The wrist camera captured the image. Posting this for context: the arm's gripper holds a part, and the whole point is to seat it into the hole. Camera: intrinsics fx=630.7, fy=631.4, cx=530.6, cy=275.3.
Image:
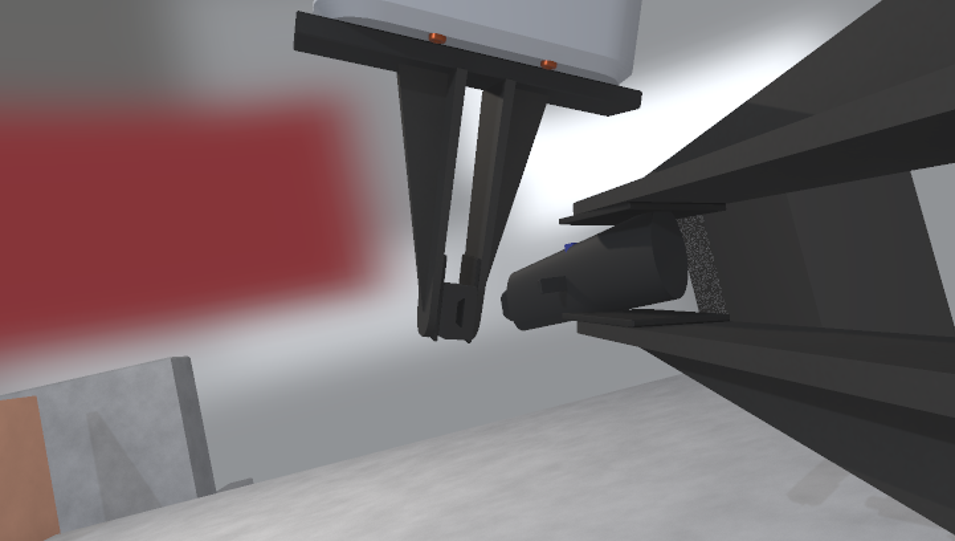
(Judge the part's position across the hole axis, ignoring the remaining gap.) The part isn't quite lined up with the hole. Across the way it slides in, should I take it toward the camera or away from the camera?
toward
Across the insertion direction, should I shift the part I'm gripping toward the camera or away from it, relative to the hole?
I should shift it toward the camera.
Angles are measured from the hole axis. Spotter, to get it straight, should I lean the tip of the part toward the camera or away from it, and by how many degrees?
Toward the camera, 3°
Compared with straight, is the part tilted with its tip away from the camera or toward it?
It's tilted with its tip away from the camera.
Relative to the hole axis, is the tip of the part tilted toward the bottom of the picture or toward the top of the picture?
down
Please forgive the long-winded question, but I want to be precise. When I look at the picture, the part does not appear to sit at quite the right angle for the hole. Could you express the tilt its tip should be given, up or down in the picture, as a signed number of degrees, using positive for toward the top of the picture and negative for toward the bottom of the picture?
+11°
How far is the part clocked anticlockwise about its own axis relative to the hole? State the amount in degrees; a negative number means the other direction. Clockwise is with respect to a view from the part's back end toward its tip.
11
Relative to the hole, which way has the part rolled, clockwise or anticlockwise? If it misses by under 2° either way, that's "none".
anticlockwise
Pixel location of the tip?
[504, 306]
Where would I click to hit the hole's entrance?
[460, 312]
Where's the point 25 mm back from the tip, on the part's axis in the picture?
[539, 294]
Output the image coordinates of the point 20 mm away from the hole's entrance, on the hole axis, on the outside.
[480, 319]
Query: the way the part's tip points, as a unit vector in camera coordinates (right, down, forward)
[-0.37, 0.15, 0.92]
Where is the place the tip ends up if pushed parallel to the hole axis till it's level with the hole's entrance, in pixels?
[478, 300]
